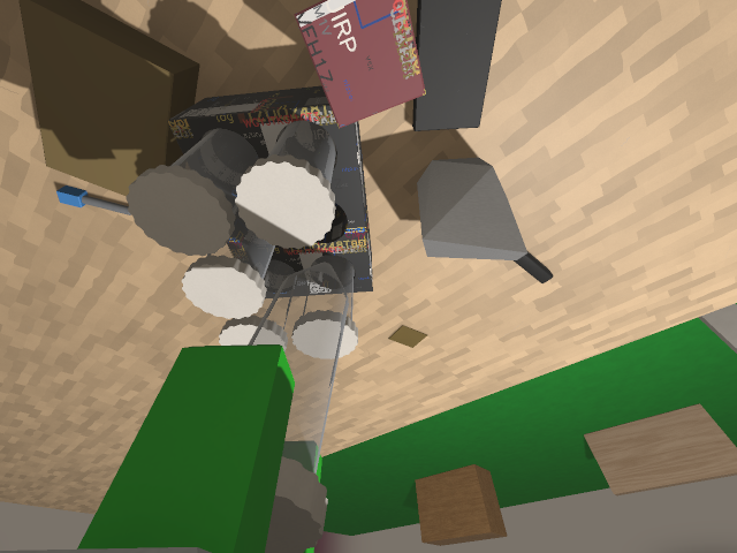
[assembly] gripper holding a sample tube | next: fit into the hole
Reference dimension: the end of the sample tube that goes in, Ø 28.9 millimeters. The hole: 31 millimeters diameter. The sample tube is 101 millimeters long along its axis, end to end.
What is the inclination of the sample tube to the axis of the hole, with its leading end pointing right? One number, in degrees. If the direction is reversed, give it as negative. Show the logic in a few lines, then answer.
Leading end at (325, 268)
50 mm back along its center line: (298, 342)
If it were straight, that would be at (312, 359)
The difference has a component of 16.2 px left
At about 2.89 px/mm, that's 16.2 / 2.89 = 5.6 mm
Its rear end leans asin(5.6 / 50) = 6° that way, so its leading end points right
Answer: +6
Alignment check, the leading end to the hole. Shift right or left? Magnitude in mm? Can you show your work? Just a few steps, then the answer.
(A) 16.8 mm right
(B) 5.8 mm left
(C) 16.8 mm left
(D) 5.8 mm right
Leading end at (325, 268), hole at (321, 222)
Gap along the axis ≈ 45.0 mm
Pushed straight in, it lands at (332, 219)
Its miss has a component of 10.0 px right
Scale that way ≈ 1.71 px/mm
Offset = 10.0 / 1.71 = 5.8 mm
Answer: B
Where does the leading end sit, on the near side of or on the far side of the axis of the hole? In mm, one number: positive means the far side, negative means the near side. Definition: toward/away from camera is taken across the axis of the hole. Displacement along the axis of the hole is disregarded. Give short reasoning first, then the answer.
Leading end at (325, 268), hole at (321, 222)
Gap along the axis ≈ 45.0 mm
Pushed straight in, it lands at (332, 219)
Its miss has a component of 4.6 px to the near side
Scale that way ≈ 1.44 px/mm
Offset = 4.6 / 1.44 = 3.2 mm
Answer: -3.2
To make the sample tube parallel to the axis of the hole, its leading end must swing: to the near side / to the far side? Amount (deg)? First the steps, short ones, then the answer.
Leading end at (325, 268)
50 mm back along its center line: (298, 342)
If it were straight, that would be at (312, 359)
The difference has a component of 12.8 px to the near side
At about 1.64 px/mm, that's 12.8 / 1.64 = 7.8 mm
Its rear end leans asin(7.8 / 50) = 9° that way, so its leading end points to the far side
Answer: 9° to the near side
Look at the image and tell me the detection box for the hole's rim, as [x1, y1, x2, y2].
[295, 198, 347, 243]
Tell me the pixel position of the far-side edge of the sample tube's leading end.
(323, 274)
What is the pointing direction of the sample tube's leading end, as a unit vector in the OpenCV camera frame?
[0.06, -0.52, 0.85]
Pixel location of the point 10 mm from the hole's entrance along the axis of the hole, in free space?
(319, 231)
